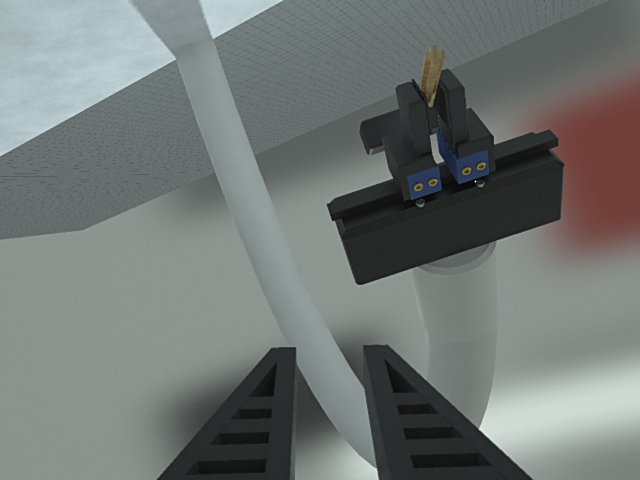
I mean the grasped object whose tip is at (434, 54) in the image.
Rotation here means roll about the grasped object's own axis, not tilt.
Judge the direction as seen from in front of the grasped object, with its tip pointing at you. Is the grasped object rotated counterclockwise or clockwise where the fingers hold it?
clockwise
